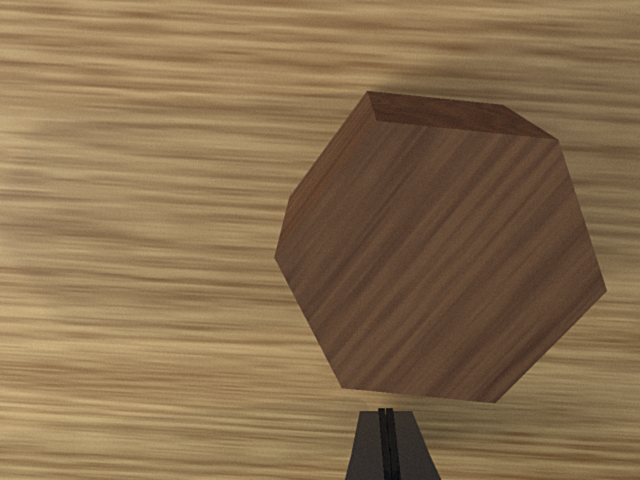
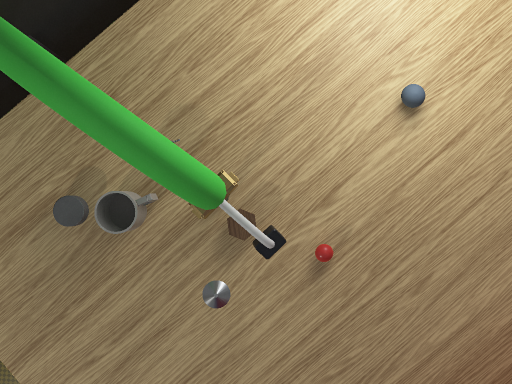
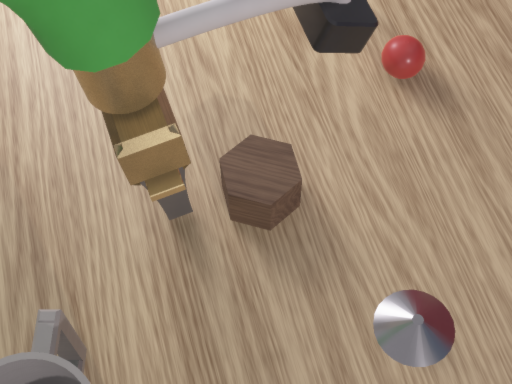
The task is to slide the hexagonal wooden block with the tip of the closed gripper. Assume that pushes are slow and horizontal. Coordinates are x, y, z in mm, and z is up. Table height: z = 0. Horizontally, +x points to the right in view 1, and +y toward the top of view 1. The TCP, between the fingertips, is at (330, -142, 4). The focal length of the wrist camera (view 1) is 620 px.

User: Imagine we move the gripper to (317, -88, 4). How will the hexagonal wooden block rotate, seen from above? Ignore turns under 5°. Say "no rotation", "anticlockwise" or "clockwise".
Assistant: clockwise

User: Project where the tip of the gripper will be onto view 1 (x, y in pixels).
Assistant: (333, 232)

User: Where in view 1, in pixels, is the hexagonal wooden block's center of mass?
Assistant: (427, 237)

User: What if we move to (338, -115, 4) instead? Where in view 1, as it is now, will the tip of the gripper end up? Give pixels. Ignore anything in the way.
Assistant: (425, 340)
